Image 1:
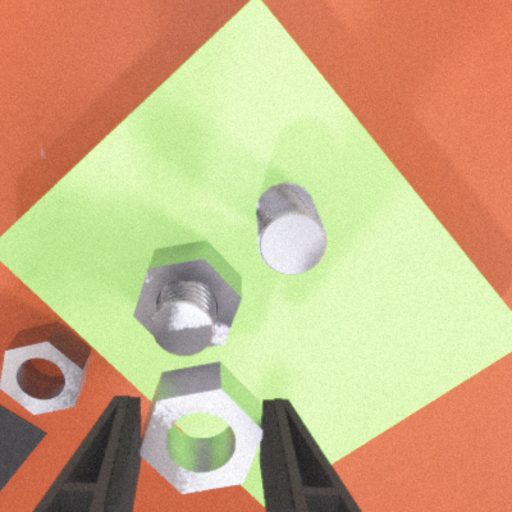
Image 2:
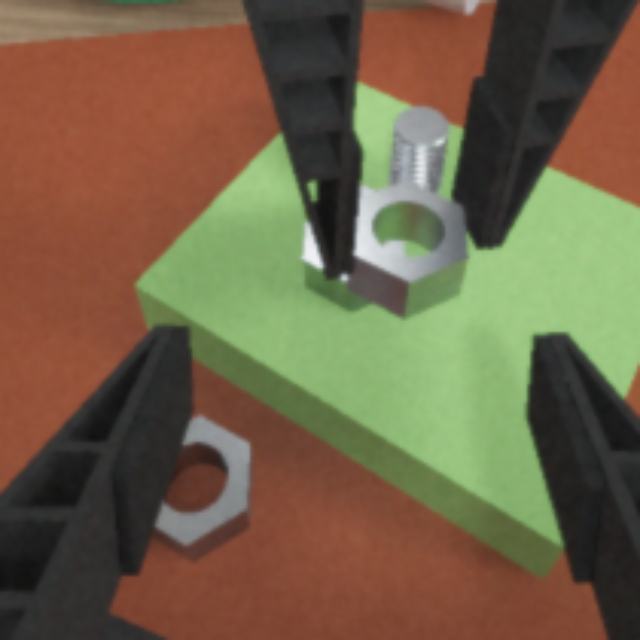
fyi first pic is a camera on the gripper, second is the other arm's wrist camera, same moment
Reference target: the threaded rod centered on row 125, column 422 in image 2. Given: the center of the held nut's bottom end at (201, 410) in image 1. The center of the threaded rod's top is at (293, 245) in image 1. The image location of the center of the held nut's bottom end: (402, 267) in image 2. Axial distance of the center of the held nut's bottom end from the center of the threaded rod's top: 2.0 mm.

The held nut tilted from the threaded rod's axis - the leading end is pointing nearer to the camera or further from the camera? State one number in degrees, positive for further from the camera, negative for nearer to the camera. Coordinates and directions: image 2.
-5
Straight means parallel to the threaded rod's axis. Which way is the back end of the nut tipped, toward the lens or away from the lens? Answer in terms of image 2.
Away from the lens
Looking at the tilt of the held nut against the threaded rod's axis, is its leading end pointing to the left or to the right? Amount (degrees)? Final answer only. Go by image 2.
left, 1 deg
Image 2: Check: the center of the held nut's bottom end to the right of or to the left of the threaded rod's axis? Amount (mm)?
0 mm
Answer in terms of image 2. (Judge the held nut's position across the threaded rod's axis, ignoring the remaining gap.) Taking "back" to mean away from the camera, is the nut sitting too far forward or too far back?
too far forward
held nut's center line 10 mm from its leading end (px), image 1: (201, 442)
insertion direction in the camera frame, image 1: [0.05, -0.37, 0.93]
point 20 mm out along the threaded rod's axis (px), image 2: (431, 52)
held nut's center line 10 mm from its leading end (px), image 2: (408, 228)
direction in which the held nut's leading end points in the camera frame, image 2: [-0.06, 0.76, 0.65]
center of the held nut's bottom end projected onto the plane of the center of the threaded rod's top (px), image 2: (401, 273)
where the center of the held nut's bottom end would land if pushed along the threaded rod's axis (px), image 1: (202, 403)
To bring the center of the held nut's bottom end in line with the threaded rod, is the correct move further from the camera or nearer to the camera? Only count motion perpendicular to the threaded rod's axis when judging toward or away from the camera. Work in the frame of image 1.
nearer
